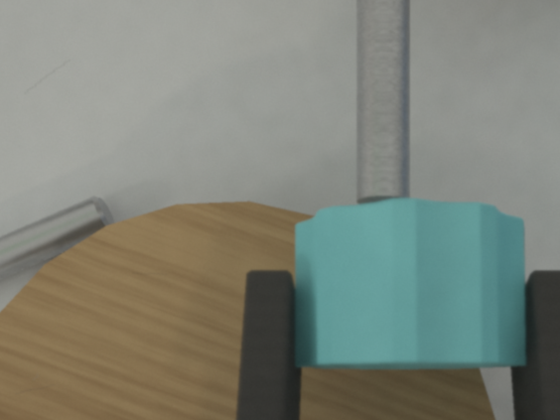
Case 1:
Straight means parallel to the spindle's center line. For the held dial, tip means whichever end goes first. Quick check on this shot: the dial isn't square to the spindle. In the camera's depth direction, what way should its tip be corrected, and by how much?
Toward the camera, 2.0°

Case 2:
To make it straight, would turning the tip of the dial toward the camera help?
Yes

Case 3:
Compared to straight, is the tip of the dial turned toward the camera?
No

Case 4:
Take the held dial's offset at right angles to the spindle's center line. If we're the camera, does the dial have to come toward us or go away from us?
away from us

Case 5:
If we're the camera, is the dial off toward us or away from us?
toward us

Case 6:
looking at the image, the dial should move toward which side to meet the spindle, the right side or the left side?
the left side

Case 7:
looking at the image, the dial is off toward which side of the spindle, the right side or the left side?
the right side

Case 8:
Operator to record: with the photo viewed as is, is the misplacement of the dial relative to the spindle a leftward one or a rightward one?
Rightward
